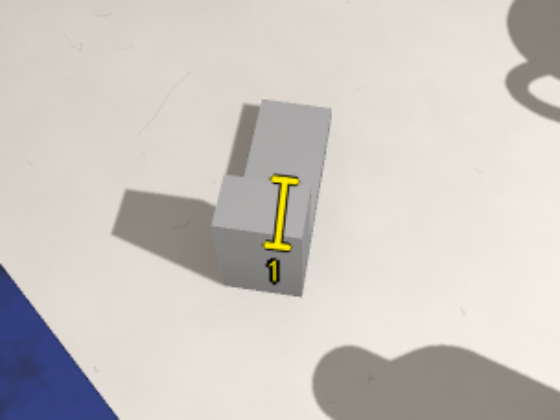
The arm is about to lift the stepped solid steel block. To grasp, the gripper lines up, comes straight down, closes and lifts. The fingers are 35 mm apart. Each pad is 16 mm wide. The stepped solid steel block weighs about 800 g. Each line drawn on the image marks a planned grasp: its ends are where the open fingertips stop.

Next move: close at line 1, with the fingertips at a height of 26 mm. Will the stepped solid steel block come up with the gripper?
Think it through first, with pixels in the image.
Open fingertips: (277, 246) and (285, 180)
Way in: a finger hits the stepped solid steel block at (292, 209).
Answer: No.
